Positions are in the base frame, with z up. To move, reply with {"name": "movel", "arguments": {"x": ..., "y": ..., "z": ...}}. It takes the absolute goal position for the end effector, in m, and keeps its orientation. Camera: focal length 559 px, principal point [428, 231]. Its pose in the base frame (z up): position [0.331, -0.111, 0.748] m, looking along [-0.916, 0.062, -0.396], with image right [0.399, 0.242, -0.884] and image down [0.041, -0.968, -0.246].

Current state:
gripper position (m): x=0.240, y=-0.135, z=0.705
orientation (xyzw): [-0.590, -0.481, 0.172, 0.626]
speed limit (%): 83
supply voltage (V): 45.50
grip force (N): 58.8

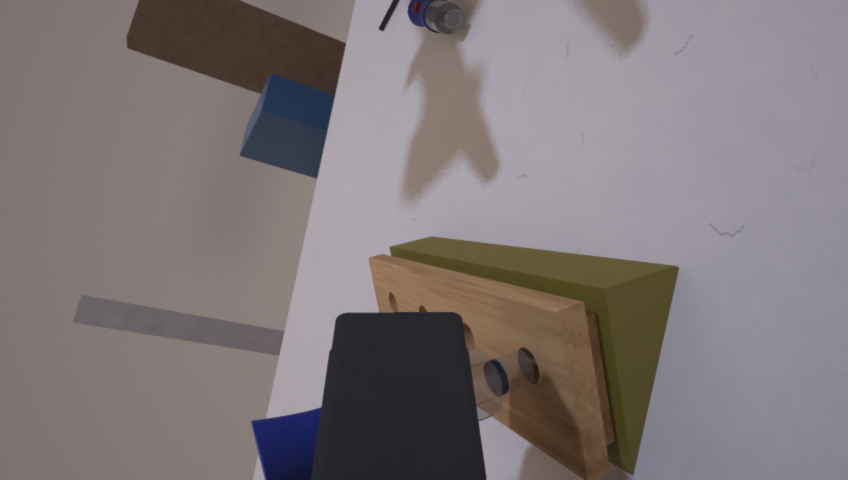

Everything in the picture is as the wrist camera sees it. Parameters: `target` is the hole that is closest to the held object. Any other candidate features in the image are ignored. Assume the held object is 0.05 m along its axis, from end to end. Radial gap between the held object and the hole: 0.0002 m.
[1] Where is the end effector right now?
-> x=0.240, y=-0.135, z=0.705
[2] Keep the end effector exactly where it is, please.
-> {"name": "movel", "arguments": {"x": 0.240, "y": -0.135, "z": 0.705}}
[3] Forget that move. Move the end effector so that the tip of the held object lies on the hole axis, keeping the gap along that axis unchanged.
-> {"name": "movel", "arguments": {"x": 0.240, "y": -0.135, "z": 0.705}}
